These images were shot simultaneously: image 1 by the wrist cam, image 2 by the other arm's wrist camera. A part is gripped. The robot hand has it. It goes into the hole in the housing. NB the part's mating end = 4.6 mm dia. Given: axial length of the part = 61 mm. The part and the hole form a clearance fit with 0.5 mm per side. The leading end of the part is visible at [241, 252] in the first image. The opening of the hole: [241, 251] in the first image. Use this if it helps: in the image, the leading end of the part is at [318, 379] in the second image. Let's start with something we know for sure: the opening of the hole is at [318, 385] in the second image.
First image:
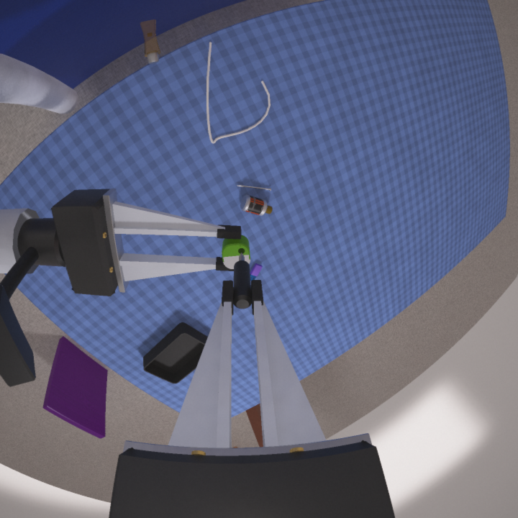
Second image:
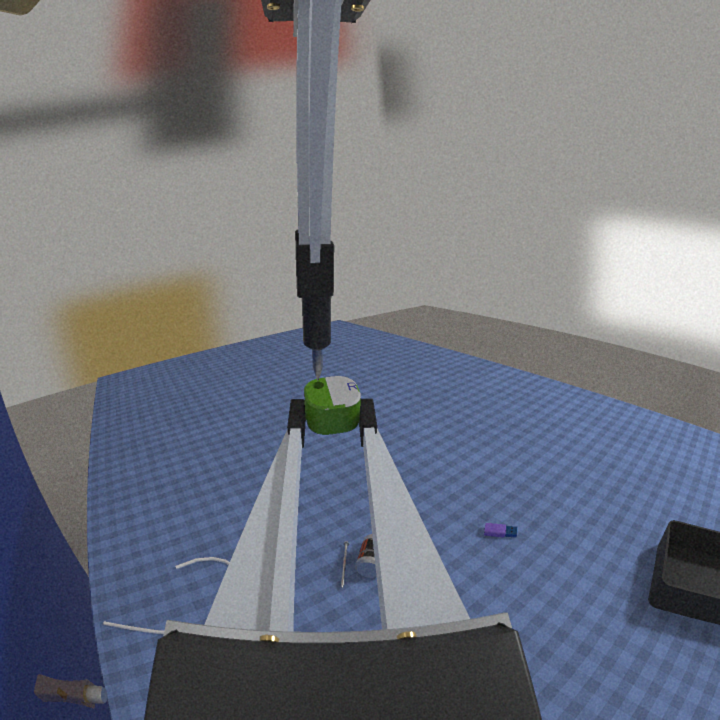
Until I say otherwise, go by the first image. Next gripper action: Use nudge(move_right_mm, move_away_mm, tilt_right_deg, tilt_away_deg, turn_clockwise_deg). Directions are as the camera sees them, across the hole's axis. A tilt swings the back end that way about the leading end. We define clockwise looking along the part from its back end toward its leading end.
nudge(0.0, 0.0, 0, 0, 0)
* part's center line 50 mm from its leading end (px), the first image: [242, 293]
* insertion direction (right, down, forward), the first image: [-0.06, -0.56, 0.83]
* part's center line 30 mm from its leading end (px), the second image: [316, 320]
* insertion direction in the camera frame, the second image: [-0.04, 0.83, 0.56]
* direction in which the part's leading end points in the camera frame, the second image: [-0.04, 0.83, 0.56]
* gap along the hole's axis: 3.0 mm
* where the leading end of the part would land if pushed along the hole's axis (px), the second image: [318, 385]
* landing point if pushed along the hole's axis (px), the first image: [241, 251]
